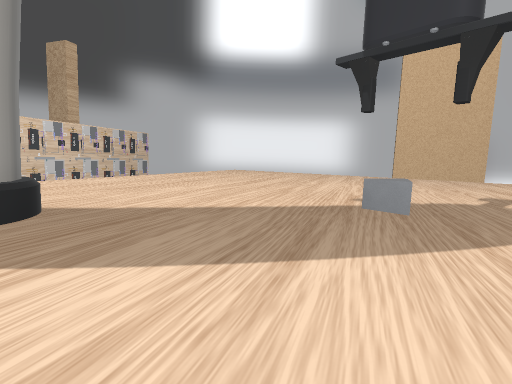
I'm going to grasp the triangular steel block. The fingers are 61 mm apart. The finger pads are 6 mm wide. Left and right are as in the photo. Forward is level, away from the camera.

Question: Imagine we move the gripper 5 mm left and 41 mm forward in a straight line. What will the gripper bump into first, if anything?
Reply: Nothing
